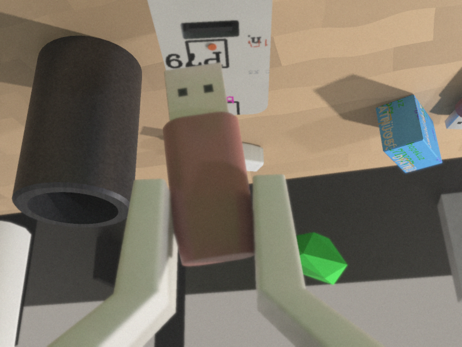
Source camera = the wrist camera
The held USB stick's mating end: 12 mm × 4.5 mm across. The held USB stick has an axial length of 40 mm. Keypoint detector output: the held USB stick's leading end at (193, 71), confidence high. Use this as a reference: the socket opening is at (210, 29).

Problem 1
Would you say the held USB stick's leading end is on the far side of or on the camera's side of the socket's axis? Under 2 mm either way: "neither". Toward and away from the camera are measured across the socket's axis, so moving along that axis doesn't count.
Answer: neither
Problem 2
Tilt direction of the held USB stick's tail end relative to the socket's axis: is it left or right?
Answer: right
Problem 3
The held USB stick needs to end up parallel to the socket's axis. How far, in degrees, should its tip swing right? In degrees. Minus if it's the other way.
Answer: 7
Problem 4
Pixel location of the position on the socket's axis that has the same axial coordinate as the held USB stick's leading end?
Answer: (210, 70)
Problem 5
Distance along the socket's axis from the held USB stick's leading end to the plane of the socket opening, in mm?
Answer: 11 mm
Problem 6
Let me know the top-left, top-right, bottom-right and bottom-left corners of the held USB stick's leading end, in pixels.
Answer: (163, 70), (220, 61), (222, 72), (166, 80)
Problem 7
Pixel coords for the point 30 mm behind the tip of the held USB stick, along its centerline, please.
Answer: (211, 208)
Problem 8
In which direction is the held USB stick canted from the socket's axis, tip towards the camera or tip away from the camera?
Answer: towards
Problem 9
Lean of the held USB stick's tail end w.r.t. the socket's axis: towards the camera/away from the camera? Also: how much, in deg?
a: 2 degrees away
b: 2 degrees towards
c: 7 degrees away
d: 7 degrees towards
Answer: c
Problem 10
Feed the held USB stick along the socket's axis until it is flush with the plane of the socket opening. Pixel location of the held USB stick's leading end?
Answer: (194, 31)
